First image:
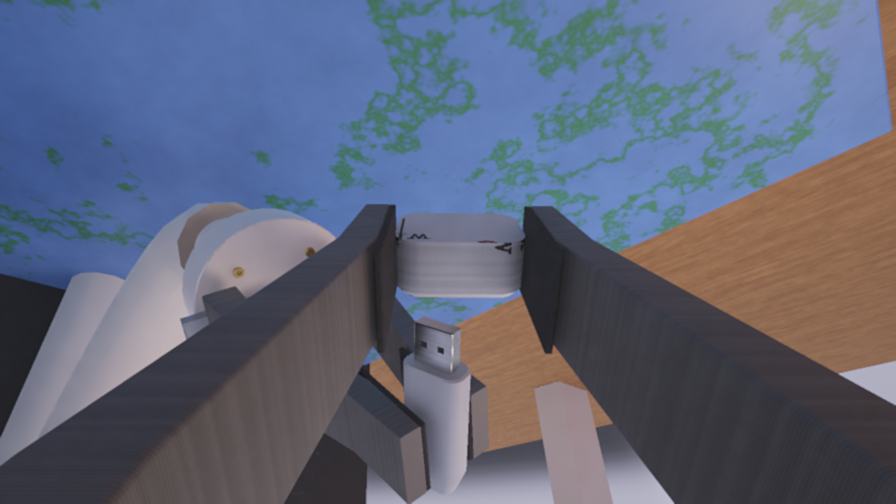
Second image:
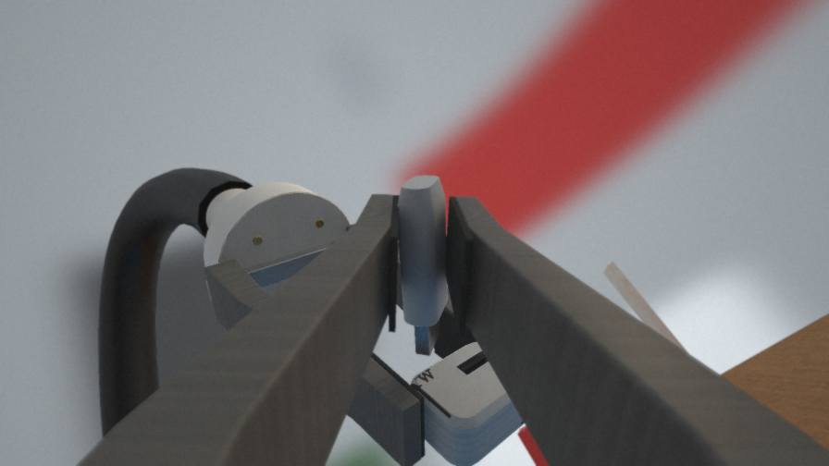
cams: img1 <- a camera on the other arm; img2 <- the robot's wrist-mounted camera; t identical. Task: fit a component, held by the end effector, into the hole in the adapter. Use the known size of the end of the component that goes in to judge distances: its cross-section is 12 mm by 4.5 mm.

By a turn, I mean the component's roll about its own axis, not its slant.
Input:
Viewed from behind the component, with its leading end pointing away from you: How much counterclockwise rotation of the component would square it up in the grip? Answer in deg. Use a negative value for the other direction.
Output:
18.7
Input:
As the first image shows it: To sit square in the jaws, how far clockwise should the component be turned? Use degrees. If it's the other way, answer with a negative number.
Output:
18.7
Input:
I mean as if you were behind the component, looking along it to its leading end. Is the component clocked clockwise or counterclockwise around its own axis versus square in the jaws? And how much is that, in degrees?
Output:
clockwise, 18.7 deg
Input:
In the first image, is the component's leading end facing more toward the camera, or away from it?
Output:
toward
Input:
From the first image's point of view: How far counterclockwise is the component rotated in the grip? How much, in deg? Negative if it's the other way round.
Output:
18.7
